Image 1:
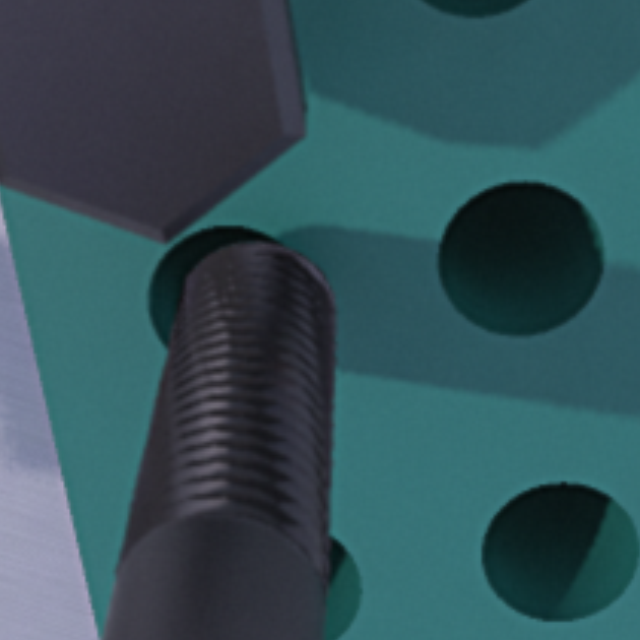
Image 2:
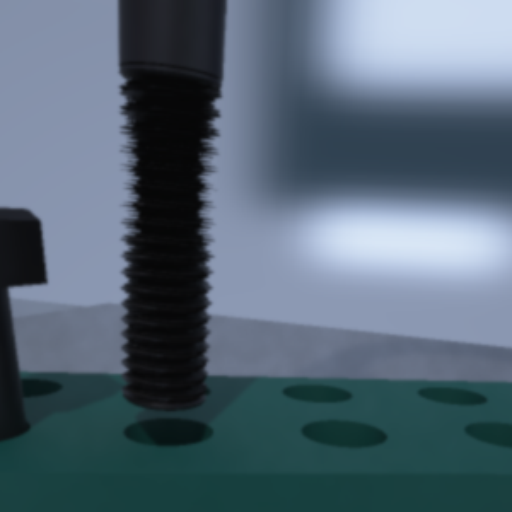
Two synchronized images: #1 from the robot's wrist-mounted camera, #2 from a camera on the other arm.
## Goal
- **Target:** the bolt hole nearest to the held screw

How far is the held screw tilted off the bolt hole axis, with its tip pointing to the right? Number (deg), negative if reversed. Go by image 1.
1

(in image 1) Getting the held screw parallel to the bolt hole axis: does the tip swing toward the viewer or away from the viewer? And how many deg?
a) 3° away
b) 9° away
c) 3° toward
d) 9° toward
a

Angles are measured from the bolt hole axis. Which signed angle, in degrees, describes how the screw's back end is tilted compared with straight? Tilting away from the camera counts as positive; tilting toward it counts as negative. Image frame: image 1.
+3°

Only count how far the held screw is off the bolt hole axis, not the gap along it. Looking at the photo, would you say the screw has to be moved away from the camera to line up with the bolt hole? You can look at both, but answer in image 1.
Yes

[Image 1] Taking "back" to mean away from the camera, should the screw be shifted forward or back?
back
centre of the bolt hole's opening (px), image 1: [229, 302]
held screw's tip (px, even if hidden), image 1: [257, 311]
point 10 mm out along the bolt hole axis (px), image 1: [225, 333]
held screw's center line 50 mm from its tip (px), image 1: [228, 531]
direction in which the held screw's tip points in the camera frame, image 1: [0.05, -0.36, 0.93]
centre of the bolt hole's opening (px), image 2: [169, 431]
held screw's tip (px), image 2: [164, 398]
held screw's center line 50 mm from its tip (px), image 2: [169, 153]
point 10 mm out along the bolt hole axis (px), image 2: [167, 389]
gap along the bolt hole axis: 6.7 mm
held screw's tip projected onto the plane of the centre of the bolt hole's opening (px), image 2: [165, 425]
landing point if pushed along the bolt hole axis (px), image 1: [259, 291]
